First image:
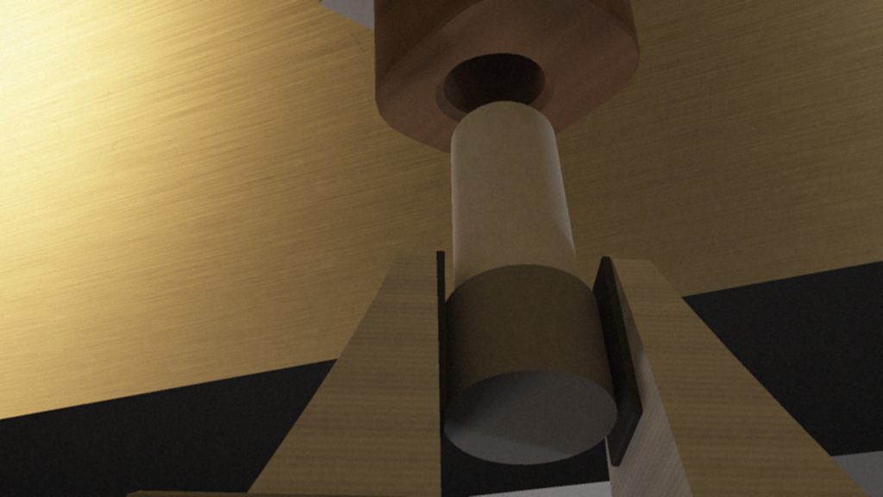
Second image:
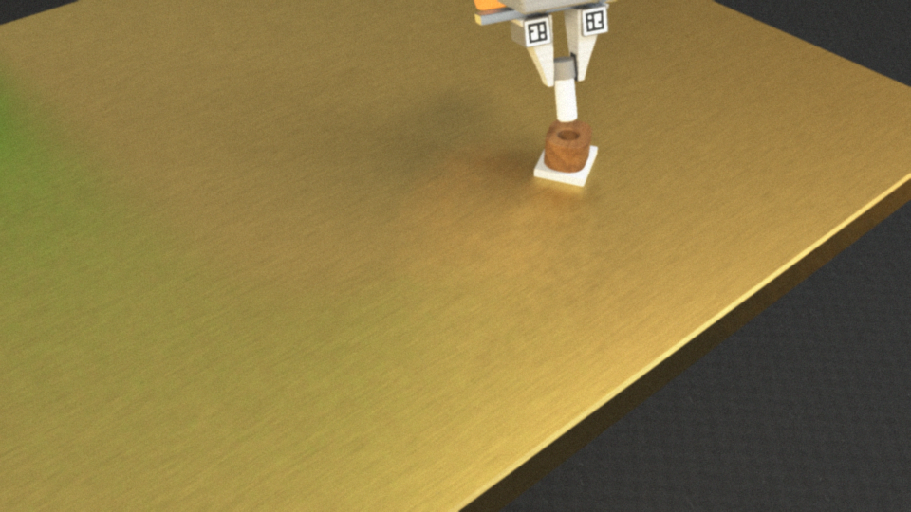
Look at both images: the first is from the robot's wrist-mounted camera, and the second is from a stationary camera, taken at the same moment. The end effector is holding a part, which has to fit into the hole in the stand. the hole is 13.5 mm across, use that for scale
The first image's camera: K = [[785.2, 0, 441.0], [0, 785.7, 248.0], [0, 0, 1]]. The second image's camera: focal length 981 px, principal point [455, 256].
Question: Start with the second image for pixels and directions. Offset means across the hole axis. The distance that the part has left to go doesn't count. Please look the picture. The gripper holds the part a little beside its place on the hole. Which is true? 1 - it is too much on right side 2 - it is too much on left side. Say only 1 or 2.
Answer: 2
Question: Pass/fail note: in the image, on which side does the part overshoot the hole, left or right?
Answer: Left
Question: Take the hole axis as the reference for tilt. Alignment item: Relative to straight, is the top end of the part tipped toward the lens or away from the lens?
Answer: The top end is tipped 15° away from the lens.
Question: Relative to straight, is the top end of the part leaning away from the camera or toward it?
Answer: It leans 15 degrees away from the camera.
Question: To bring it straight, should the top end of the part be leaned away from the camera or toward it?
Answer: Lean it 15 degrees toward the camera.
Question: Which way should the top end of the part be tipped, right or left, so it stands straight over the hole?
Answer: It should be tipped right.
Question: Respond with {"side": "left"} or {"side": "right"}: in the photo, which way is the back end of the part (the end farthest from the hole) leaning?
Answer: {"side": "left"}
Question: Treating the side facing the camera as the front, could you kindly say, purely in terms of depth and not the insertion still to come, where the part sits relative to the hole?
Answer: Behind it
